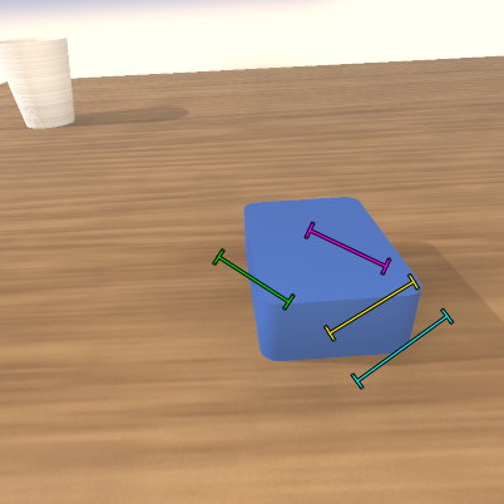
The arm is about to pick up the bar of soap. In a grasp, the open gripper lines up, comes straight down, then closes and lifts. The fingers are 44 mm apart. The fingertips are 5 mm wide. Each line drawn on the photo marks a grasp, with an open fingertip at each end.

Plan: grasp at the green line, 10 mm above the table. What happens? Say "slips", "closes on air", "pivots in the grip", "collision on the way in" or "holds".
collision on the way in
